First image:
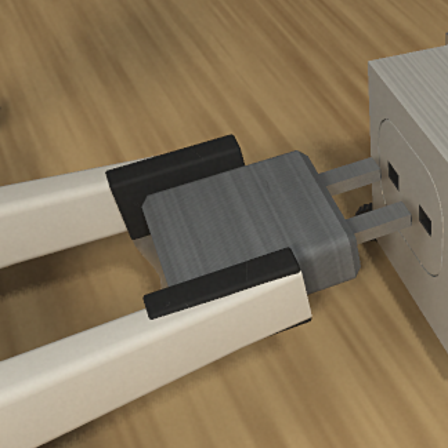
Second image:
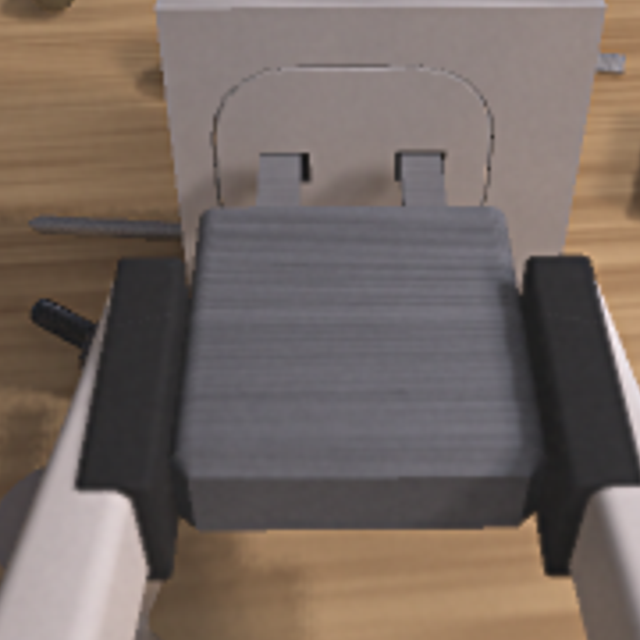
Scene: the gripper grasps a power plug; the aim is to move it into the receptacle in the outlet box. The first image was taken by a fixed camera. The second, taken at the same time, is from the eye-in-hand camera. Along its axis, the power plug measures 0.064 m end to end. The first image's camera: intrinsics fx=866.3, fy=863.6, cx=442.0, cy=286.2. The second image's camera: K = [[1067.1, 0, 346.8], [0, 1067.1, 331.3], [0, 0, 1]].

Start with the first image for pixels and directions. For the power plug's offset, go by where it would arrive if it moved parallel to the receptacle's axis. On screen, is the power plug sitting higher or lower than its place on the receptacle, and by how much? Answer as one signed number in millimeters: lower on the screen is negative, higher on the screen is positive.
+3.3 mm
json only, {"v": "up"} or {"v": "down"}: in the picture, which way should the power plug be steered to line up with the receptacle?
{"v": "down"}
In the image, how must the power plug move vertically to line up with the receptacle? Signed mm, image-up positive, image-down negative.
-3.3 mm
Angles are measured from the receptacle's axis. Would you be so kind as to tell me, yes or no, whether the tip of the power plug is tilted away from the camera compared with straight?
No
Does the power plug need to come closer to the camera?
No.
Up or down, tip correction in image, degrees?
Down 3°
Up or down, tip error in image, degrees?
Up 3°
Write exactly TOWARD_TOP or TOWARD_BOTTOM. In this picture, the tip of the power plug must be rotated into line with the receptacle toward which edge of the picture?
TOWARD_BOTTOM
